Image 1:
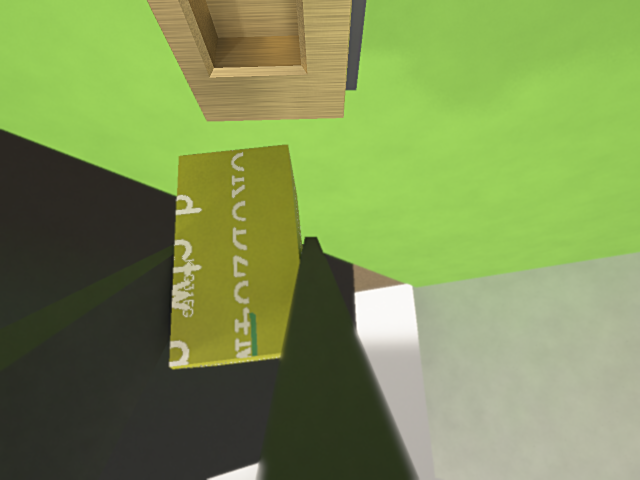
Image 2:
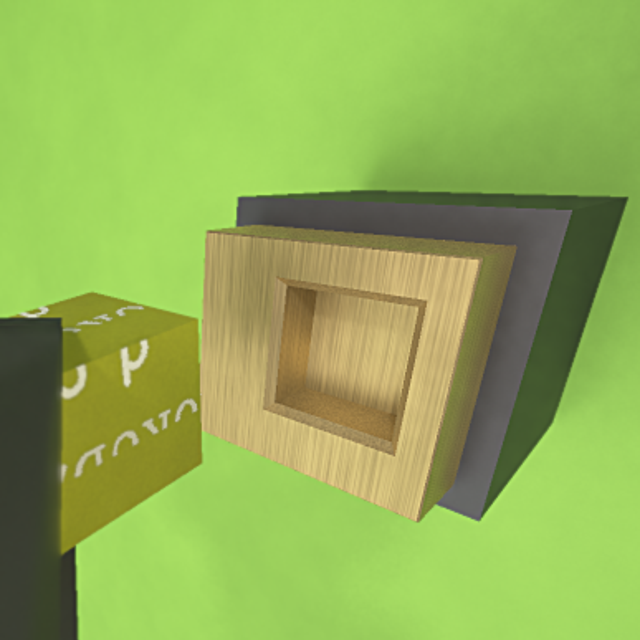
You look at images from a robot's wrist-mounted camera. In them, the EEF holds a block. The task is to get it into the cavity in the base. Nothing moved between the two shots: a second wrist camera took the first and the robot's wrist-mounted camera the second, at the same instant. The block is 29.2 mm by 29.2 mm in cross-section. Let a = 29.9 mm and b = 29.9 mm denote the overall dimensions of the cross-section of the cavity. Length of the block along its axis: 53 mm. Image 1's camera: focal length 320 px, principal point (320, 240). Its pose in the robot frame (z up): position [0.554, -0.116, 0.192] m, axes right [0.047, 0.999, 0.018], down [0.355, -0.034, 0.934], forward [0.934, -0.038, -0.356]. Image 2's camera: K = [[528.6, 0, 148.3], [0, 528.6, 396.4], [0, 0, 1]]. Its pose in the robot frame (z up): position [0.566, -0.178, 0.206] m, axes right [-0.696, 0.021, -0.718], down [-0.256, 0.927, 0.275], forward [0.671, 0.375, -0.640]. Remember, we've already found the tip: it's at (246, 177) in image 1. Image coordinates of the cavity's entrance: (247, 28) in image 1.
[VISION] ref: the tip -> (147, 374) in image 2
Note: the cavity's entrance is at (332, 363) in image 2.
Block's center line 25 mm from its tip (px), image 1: (249, 253)
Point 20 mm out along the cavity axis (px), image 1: (242, 79)
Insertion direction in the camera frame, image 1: [-0.02, -0.93, 0.36]
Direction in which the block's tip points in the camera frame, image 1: [-0.11, -0.93, 0.34]
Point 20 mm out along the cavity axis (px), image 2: (283, 386)
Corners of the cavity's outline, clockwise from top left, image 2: (282, 286), (414, 309), (387, 445), (270, 404)
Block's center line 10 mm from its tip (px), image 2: (108, 391)
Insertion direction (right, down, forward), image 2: [0.72, -0.27, 0.64]
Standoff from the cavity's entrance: 38.8 mm
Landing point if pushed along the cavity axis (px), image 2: (260, 335)
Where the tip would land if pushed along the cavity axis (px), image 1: (253, 82)
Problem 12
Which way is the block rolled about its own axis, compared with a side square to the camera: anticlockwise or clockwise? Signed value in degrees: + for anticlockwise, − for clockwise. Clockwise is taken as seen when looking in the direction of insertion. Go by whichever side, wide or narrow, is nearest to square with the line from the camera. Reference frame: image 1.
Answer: 12
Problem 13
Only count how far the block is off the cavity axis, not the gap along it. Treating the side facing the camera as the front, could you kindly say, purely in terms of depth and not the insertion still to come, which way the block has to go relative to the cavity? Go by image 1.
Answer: Toward the front
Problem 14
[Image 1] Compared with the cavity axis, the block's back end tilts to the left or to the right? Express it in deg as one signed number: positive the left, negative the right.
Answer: -6
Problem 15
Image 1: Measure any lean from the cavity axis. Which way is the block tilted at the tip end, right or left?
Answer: Left
